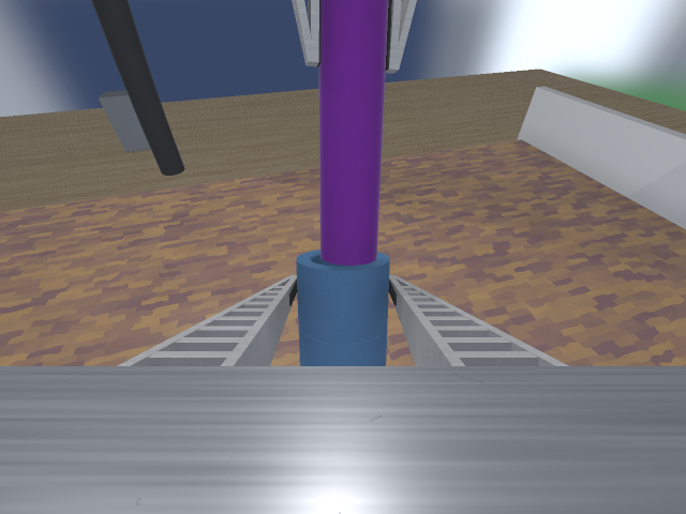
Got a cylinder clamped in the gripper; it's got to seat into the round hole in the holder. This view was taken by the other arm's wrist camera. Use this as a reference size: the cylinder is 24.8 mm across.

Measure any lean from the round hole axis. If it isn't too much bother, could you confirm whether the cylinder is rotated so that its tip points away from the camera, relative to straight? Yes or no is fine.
Yes
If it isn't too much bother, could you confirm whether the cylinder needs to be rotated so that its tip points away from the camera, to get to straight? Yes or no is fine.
No
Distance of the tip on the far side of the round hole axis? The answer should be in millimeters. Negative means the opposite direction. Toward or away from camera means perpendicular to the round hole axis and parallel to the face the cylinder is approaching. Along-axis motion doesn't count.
-11.9
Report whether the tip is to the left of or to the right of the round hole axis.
right
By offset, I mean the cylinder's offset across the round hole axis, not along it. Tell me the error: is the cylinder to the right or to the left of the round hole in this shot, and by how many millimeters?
To the right, 2.6 millimeters
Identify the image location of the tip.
(348, 256)
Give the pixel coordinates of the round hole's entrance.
(343, 257)
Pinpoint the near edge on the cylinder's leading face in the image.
(348, 265)
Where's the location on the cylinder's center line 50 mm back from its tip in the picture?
(350, 135)
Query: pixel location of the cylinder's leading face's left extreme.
(320, 256)
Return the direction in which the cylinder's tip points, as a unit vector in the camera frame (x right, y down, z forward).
[-0.01, 0.96, 0.28]
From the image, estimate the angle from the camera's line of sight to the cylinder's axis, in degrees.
74°
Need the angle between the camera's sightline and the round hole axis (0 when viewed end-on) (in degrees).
76°
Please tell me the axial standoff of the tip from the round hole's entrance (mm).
3.3 mm
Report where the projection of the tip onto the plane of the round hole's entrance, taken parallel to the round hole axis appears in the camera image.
(348, 263)
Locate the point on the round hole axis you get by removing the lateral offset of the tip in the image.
(343, 250)
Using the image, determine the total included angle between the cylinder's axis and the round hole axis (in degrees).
3°
